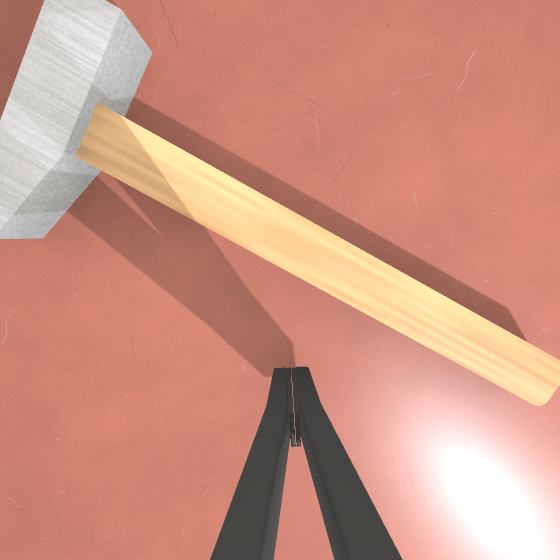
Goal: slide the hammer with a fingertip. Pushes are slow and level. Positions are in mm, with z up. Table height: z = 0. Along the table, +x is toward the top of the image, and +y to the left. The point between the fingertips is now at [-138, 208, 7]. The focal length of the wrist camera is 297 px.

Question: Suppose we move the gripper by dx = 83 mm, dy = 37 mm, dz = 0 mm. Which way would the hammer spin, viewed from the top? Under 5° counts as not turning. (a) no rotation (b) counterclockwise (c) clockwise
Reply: b

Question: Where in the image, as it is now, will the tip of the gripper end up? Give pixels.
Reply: [191, 168]

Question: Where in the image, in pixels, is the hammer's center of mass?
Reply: [108, 133]

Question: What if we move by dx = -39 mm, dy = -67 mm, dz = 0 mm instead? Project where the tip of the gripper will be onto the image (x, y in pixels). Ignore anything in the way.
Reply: [449, 469]

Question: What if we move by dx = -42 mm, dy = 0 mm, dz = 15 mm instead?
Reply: [292, 506]

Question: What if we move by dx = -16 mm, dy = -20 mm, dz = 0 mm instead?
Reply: [340, 419]

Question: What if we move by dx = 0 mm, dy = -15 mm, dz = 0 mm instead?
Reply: [329, 382]

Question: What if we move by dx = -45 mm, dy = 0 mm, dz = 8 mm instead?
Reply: [291, 497]

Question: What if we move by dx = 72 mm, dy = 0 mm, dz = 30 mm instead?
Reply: [298, 185]
